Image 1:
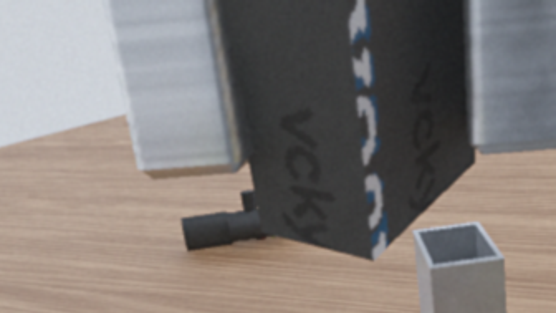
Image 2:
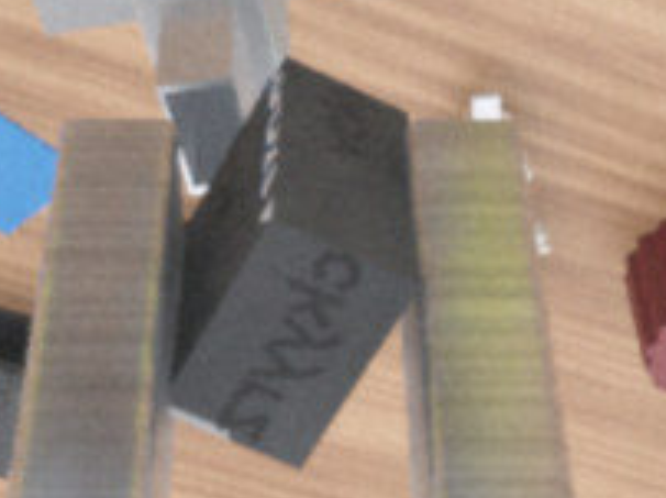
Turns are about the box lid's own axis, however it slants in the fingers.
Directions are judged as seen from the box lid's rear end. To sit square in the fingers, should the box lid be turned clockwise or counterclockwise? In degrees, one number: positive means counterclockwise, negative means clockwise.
27

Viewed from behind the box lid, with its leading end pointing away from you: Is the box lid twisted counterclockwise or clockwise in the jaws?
clockwise

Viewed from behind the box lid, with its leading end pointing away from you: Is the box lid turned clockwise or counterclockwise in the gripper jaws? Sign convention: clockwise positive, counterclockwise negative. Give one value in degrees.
27

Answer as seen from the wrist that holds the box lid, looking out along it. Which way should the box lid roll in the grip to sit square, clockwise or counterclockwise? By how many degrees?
27 degrees counterclockwise
